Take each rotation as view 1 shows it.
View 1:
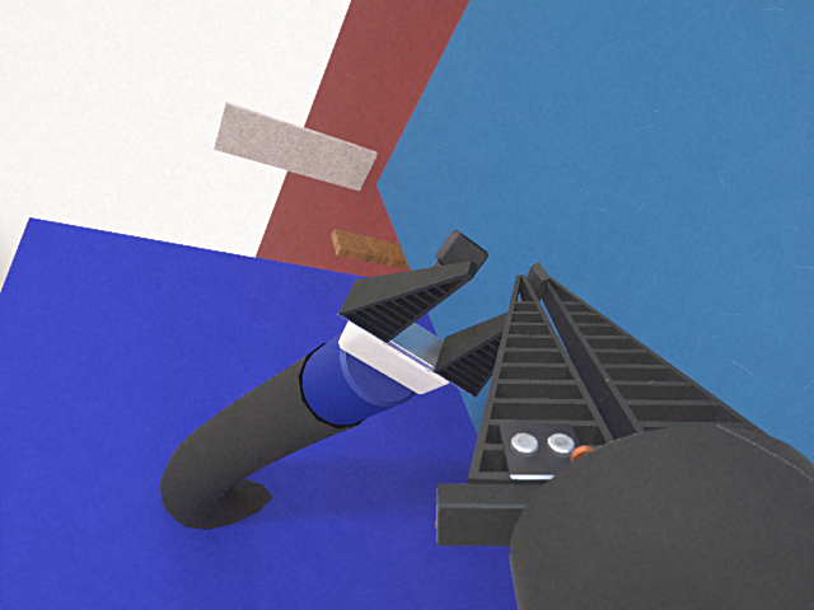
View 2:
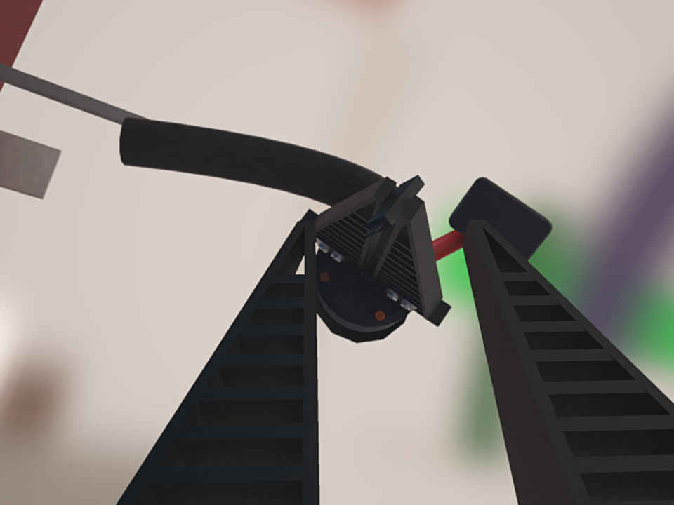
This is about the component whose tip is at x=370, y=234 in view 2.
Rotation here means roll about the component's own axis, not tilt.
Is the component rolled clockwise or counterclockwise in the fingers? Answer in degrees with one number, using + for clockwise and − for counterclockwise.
-25
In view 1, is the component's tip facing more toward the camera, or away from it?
away
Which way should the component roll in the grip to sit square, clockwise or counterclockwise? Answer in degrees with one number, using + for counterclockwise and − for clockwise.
-25
